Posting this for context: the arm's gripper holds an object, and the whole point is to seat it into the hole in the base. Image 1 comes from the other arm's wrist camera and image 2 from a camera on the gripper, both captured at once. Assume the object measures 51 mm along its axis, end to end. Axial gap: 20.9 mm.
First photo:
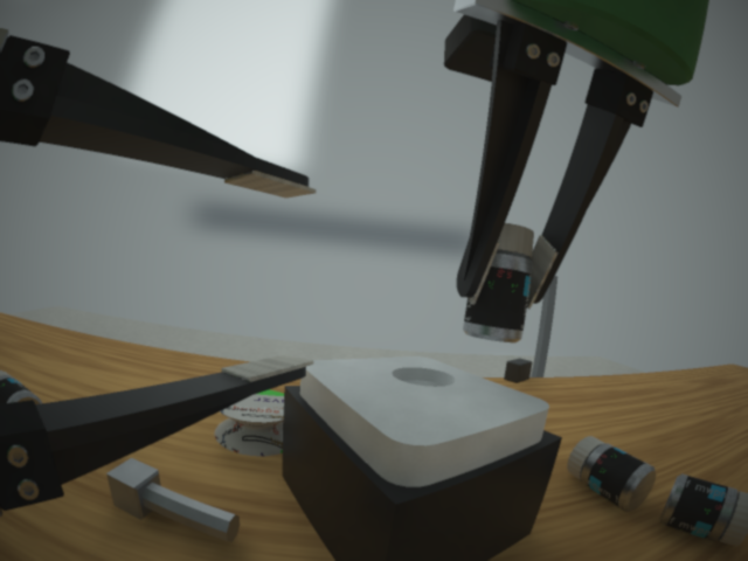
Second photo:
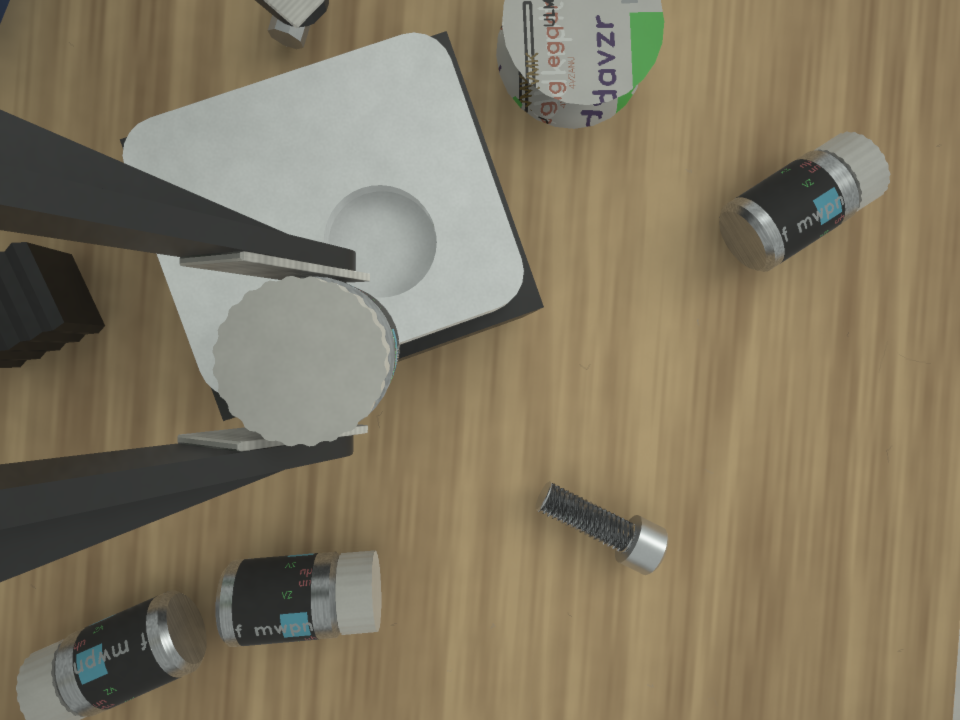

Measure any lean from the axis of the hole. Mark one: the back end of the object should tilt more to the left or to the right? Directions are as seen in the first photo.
left
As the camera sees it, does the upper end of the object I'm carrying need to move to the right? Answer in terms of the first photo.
No
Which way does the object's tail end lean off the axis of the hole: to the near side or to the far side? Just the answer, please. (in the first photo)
far side
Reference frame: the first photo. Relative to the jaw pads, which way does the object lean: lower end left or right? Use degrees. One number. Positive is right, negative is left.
-3
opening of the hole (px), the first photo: (423, 376)
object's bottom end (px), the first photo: (491, 338)
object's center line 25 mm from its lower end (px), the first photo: (499, 284)
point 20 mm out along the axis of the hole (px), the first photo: (429, 334)
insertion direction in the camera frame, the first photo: [-0.10, 0.99, 0.03]
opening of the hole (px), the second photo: (380, 241)
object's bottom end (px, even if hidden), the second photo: (339, 346)
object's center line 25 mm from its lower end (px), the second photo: (324, 352)
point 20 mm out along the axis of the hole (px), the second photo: (372, 226)
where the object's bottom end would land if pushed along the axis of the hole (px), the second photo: (351, 347)
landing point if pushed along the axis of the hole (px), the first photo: (484, 381)
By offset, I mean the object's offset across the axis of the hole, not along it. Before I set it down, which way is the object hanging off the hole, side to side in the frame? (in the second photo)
Left
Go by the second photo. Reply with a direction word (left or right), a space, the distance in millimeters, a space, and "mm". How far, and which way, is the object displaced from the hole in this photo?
left 8 mm
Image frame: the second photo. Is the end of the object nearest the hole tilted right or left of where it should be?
left
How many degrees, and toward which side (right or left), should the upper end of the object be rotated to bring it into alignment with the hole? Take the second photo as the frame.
3° to the left
